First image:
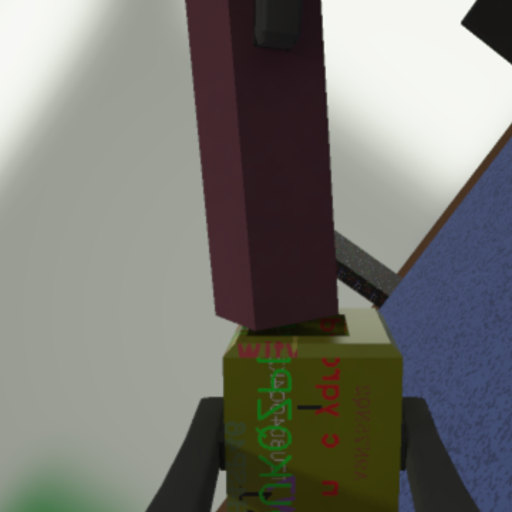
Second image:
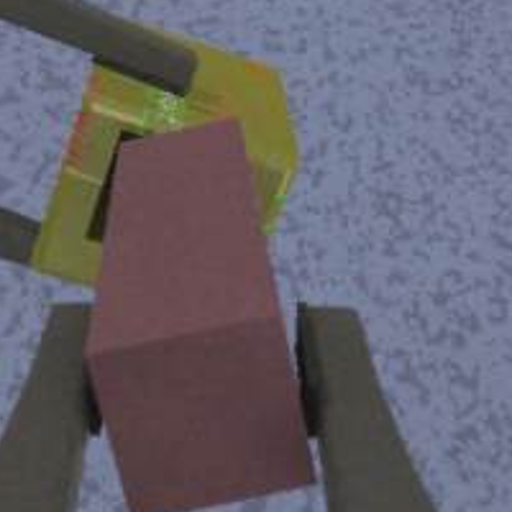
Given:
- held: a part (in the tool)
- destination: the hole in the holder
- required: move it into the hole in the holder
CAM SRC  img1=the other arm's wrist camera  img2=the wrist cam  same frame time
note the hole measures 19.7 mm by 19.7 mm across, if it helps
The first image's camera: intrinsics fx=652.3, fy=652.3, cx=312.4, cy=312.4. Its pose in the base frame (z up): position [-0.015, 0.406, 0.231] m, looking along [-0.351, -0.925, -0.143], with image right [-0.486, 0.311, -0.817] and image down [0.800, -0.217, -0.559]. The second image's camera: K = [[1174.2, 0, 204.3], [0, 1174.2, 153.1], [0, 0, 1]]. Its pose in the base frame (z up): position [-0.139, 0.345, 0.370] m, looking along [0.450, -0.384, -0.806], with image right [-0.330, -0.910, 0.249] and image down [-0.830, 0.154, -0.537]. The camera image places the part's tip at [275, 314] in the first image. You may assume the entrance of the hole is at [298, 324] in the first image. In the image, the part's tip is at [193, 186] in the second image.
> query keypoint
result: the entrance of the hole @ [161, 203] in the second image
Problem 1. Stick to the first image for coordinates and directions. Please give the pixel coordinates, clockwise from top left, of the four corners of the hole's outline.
[254, 314], [344, 314], [349, 336], [245, 336]
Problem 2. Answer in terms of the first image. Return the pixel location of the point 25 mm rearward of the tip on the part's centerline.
[266, 194]
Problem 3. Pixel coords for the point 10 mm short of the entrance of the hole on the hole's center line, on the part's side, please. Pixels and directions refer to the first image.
[298, 276]
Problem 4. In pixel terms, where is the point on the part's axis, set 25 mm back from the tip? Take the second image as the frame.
[195, 242]
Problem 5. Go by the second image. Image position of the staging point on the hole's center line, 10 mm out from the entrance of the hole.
[159, 228]
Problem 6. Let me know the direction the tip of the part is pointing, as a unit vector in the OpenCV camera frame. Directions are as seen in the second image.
[-0.02, -0.28, 0.96]
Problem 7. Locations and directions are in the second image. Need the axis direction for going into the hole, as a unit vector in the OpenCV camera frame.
[-0.01, -0.34, 0.94]
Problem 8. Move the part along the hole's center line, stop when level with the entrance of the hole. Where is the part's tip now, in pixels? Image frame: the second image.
[193, 183]
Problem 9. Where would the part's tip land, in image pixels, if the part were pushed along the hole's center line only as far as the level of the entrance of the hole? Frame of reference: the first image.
[275, 320]
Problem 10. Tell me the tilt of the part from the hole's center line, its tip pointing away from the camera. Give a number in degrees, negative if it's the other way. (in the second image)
3
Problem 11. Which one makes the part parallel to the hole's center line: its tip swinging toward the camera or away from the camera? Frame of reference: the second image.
toward
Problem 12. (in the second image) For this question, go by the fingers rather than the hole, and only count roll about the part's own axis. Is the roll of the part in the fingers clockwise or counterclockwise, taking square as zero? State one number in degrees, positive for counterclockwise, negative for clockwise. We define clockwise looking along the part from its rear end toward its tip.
13
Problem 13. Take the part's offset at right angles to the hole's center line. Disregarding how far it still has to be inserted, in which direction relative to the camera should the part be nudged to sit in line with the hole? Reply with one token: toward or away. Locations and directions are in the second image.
away
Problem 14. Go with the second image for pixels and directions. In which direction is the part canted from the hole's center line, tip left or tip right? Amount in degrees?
1° left
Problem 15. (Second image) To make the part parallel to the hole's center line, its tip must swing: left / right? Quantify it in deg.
1° right
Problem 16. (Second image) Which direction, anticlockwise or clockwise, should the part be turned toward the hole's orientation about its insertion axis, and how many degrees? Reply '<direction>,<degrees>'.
clockwise,32
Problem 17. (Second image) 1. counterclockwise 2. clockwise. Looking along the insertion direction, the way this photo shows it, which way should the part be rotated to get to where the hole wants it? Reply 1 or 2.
2
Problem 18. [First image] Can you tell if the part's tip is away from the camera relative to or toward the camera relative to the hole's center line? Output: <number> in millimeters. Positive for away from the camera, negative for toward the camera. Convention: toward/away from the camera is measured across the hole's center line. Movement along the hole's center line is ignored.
3.9
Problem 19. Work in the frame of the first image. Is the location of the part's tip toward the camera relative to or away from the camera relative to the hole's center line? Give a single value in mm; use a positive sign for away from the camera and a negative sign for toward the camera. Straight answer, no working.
3.9
